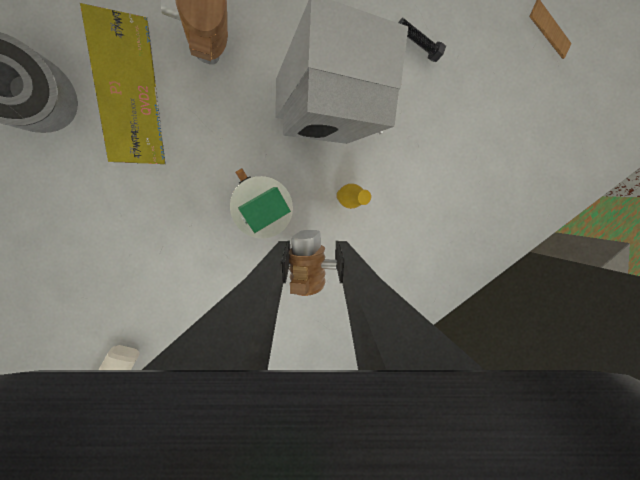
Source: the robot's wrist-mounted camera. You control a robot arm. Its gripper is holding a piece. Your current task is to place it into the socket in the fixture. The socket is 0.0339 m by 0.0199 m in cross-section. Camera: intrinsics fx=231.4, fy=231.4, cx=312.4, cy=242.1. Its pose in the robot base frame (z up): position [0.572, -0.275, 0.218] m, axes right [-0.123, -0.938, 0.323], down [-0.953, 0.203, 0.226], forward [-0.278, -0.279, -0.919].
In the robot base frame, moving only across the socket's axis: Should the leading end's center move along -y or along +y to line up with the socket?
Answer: -y

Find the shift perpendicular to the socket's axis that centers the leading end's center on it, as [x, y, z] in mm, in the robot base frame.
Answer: [-0.5, -2.6, 3.4]

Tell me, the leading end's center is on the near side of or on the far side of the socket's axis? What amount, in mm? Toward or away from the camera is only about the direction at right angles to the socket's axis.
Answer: Can't tell exactly from this view: somewhere between 3.0 mm to the near side and 8.0 mm to the far side. I'd look again from closer, or from another side.

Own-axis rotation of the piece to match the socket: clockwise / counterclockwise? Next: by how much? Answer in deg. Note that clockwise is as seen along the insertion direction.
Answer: clockwise, 34 deg

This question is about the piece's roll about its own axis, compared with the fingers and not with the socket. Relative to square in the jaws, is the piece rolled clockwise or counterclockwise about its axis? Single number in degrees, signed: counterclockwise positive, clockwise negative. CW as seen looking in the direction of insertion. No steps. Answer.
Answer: 15

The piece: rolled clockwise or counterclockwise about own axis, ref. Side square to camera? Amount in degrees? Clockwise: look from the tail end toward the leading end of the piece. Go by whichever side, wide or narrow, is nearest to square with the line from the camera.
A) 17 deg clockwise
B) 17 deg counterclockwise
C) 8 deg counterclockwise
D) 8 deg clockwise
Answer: B

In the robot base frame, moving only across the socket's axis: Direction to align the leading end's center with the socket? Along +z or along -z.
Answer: +z

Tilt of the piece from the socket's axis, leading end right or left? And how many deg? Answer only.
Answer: left, 5 deg

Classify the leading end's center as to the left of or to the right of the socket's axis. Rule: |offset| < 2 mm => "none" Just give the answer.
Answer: left

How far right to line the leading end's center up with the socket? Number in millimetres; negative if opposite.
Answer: 3.5
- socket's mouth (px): (317, 131)
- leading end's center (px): (306, 234)
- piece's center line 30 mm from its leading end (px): (307, 274)
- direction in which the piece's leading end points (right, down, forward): [-0.03, -0.97, -0.25]
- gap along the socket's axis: 65.4 mm
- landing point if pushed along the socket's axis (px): (311, 132)
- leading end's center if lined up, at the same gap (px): (311, 234)
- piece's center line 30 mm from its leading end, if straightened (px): (304, 274)
